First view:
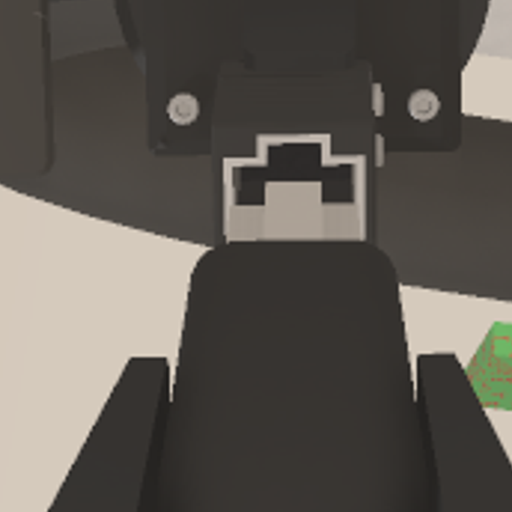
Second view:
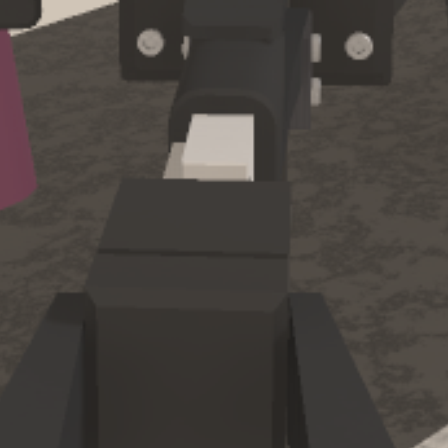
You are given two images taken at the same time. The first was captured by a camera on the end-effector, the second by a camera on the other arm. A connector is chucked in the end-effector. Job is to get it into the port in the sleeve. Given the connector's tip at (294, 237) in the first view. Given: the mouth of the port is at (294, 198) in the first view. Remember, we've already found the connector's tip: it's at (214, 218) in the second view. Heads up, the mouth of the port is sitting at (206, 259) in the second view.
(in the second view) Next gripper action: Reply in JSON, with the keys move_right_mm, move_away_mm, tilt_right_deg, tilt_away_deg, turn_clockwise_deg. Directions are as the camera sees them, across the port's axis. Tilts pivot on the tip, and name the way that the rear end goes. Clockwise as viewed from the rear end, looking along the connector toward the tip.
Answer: {"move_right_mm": -0.1, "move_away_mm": 0.0, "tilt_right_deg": 0, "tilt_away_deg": 0, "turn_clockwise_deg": 0}
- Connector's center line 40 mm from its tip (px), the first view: (293, 462)
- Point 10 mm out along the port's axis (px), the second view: (213, 217)
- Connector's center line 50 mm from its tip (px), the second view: (238, 72)
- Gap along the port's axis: 9.8 mm
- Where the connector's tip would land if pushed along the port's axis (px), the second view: (208, 260)
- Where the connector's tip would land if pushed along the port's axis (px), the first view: (294, 200)
